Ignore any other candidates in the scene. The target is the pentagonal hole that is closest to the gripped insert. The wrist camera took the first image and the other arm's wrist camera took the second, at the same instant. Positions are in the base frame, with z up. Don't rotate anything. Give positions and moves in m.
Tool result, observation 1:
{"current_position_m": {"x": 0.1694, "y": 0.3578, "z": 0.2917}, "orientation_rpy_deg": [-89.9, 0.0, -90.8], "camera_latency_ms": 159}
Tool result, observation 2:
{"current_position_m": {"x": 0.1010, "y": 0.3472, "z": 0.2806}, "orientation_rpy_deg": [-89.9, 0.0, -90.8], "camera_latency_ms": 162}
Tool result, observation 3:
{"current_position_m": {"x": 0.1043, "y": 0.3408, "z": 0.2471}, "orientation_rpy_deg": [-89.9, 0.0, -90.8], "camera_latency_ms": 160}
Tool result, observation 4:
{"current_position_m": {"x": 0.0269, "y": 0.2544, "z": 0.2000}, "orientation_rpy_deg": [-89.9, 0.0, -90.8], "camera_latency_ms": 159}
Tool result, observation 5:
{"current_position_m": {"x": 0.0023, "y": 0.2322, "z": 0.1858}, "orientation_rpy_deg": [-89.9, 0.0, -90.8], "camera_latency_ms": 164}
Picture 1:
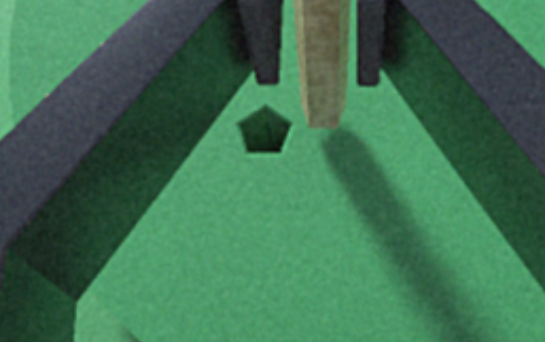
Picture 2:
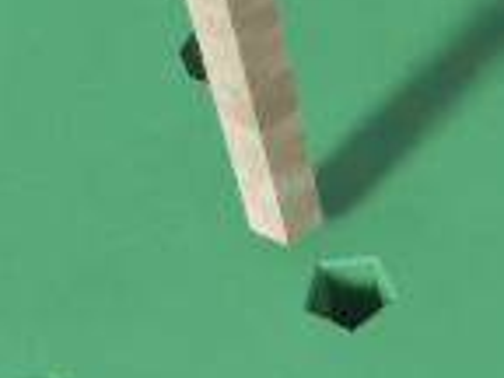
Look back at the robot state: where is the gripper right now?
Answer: {"x": 0.0023, "y": 0.2322, "z": 0.1858}

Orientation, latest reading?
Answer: [-89.9, 0.0, -90.8]

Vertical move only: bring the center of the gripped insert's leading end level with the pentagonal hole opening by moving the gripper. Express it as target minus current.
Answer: {"x": 0.0000, "y": 0.0000, "z": -0.0028}

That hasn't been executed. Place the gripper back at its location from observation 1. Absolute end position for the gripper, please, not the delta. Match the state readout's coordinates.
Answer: {"x": 0.1694, "y": 0.3578, "z": 0.2917}
